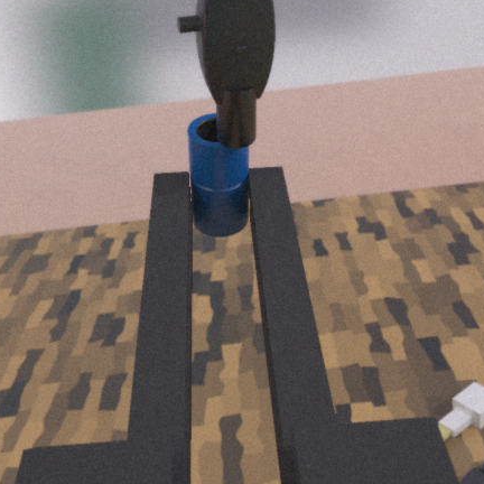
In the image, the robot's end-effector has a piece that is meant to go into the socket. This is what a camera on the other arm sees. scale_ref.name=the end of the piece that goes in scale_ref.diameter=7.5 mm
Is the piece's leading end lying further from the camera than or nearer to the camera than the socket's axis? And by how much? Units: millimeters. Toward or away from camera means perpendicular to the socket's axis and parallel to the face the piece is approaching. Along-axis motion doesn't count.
4 mm nearer

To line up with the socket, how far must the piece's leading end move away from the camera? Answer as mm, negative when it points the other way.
+4

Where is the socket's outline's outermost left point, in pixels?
(197, 129)

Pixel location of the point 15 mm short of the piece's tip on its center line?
(235, 67)

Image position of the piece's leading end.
(236, 138)

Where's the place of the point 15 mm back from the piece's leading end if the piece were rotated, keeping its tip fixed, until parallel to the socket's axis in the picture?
(236, 68)

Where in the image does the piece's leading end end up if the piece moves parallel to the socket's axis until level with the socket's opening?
(236, 141)
